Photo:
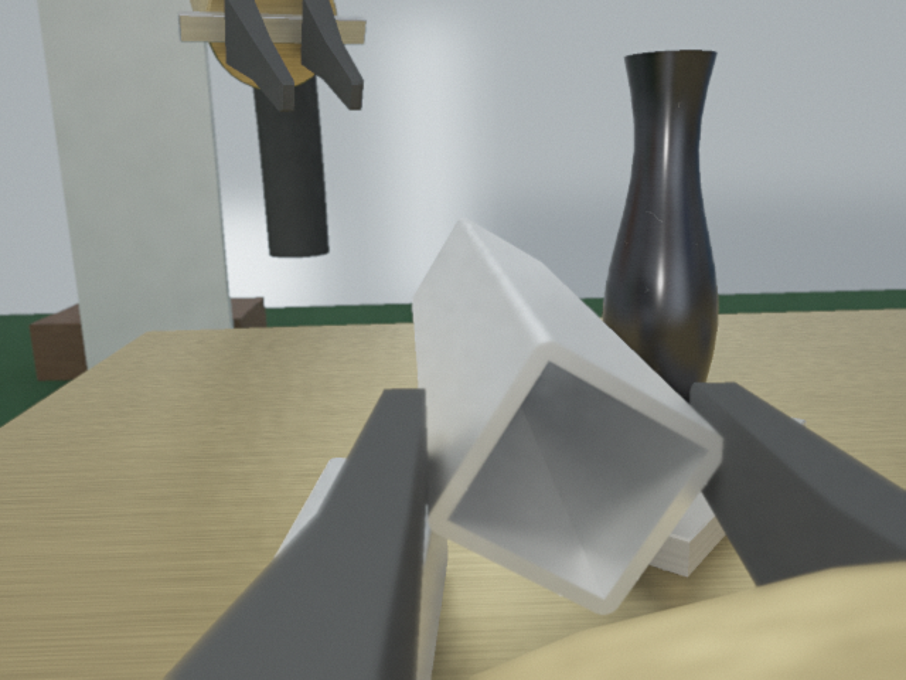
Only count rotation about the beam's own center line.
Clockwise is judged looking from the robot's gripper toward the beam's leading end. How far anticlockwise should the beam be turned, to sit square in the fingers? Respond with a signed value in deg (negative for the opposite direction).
31.8
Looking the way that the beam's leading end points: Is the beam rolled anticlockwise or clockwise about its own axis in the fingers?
clockwise
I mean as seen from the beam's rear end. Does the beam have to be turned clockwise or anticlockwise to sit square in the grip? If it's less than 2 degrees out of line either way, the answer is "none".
anticlockwise
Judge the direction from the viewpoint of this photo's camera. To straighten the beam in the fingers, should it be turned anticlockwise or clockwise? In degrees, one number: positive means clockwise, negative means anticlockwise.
-31.8
